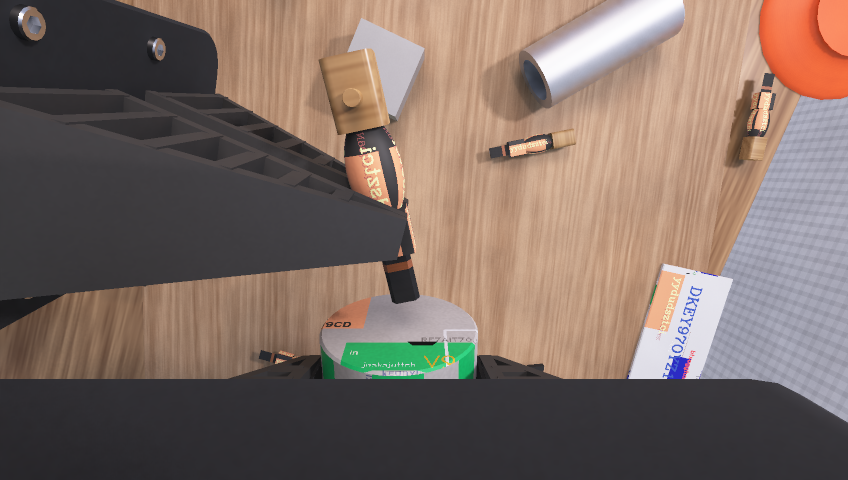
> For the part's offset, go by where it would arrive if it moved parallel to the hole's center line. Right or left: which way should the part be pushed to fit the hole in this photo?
It should be pushed to the right.

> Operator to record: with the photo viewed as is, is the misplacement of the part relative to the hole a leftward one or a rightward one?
Leftward

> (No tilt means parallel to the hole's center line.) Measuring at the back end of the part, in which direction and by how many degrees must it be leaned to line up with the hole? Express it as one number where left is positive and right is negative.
-12°
